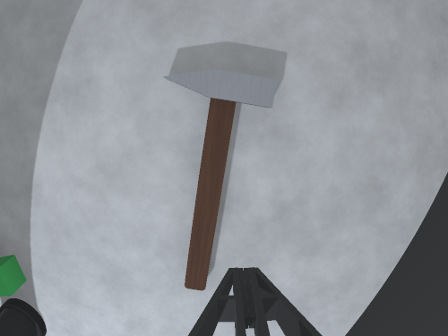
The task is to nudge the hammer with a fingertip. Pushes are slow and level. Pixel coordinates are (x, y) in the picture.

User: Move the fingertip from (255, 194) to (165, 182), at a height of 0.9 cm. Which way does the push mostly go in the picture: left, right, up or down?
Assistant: left

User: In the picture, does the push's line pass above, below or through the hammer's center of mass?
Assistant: Below it

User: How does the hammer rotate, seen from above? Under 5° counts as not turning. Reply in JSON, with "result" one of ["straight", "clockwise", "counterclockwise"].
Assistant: {"result": "clockwise"}
